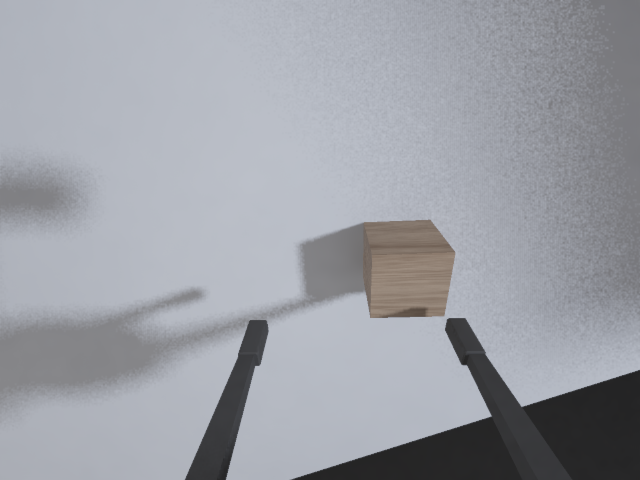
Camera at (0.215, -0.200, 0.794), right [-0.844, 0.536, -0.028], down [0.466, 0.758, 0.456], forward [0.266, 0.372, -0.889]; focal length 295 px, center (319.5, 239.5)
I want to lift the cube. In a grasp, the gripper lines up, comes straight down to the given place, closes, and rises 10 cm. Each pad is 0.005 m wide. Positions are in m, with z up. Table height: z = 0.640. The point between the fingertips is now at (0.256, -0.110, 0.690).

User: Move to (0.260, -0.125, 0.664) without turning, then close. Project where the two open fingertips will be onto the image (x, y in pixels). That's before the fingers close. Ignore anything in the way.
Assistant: (253, 275) and (409, 272)

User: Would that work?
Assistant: No.

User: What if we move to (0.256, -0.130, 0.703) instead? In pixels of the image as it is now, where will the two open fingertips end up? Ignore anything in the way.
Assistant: (232, 317) and (438, 315)

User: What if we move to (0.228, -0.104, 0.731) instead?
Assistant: (323, 395) and (582, 395)

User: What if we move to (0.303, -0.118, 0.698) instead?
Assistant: (174, 366) and (346, 366)

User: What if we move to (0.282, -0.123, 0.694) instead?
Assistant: (204, 335) and (382, 334)

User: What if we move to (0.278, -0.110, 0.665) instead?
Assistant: (245, 309) and (391, 308)

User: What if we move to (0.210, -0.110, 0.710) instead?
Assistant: (355, 317) and (586, 315)

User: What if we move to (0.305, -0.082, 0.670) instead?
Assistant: (236, 363) and (372, 363)
